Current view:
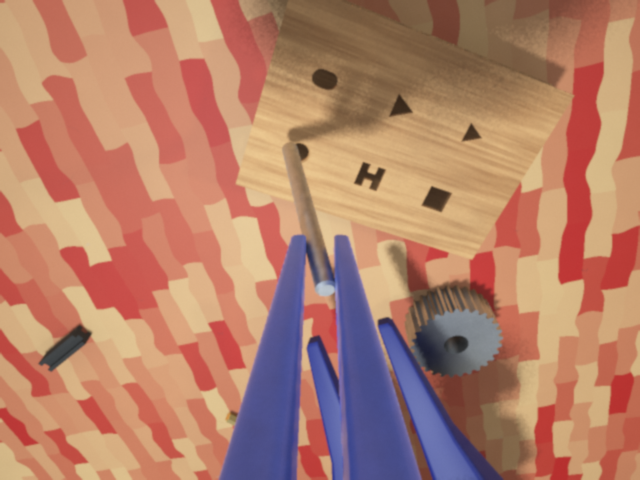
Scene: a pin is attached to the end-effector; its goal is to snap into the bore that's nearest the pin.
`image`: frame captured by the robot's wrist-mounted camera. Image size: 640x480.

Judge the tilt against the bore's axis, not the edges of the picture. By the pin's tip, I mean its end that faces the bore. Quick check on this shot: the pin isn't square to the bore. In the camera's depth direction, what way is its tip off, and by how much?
Toward the camera, 9°

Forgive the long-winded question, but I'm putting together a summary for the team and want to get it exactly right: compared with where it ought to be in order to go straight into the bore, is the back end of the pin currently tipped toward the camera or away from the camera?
Away

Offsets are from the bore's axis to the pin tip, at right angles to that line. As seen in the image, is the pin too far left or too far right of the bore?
Too far left

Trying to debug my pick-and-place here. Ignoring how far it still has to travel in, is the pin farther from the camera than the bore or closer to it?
Closer

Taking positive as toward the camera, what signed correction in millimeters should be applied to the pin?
-3.9 mm

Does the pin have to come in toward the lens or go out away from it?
out

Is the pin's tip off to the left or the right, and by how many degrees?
The left, 12°

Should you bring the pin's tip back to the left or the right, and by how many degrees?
The right, 12°

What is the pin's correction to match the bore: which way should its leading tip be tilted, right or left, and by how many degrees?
Right, 12 degrees
